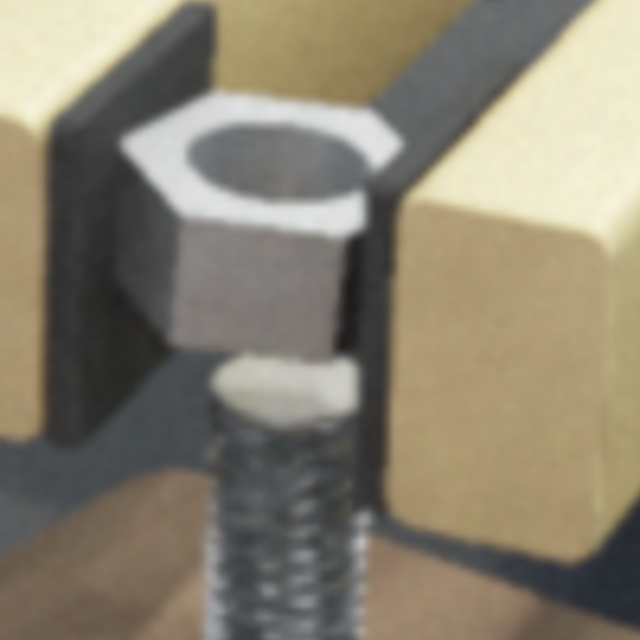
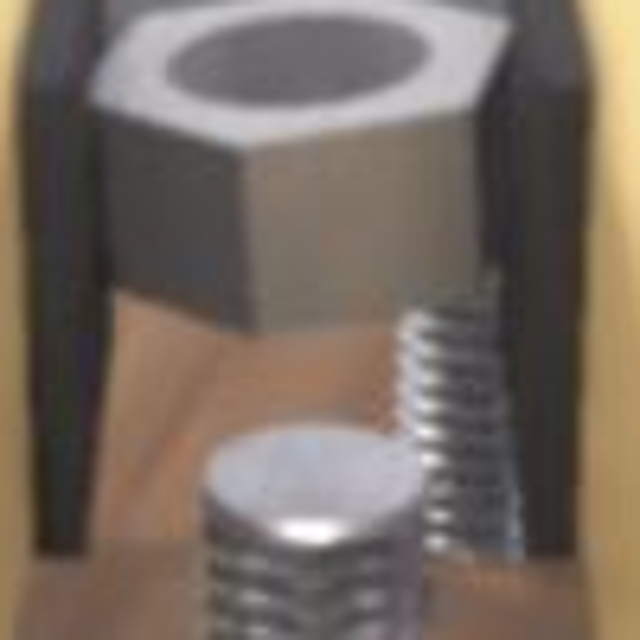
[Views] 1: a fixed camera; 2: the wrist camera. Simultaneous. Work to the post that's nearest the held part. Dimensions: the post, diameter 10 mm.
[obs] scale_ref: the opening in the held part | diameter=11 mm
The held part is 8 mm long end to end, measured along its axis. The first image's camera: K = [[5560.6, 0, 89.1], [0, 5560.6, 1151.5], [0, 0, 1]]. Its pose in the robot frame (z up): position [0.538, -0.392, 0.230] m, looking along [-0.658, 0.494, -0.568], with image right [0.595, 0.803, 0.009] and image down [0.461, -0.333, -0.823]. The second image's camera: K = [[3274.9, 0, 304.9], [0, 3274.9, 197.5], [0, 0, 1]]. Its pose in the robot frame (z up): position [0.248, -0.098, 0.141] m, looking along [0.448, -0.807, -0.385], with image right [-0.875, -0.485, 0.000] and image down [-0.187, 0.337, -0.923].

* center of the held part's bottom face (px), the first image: (265, 295)
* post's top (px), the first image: (291, 384)
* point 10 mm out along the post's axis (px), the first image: (296, 230)
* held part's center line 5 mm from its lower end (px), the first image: (273, 217)
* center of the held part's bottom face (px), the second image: (312, 249)
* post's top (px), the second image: (316, 474)
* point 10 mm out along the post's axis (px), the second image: (316, 252)
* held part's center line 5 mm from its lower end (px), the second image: (303, 138)
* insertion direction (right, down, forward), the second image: [0.00, 0.92, 0.39]
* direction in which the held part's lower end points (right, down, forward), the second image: [0.07, 0.92, 0.39]
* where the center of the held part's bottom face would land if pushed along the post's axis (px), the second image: (312, 421)
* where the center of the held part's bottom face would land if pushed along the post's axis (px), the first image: (261, 418)
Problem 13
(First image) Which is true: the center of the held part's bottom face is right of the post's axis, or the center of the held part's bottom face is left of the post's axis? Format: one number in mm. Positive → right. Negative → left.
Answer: -2
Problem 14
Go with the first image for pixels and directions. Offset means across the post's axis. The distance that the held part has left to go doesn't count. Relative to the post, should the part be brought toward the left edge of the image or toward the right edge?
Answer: It should be brought toward the right edge.
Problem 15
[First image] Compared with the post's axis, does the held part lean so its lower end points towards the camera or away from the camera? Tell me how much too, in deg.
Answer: away, 1 deg
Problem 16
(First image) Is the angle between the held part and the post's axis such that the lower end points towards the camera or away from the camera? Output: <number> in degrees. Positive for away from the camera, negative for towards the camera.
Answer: 1
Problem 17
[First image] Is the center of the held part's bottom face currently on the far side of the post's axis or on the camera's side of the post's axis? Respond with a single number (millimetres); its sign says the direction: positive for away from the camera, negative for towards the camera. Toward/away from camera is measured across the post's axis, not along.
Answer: -5
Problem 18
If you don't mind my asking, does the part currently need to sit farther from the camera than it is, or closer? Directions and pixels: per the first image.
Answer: farther
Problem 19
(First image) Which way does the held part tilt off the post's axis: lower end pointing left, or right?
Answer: left
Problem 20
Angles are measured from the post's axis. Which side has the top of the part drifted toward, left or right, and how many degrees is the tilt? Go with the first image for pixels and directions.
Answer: Right, 4°
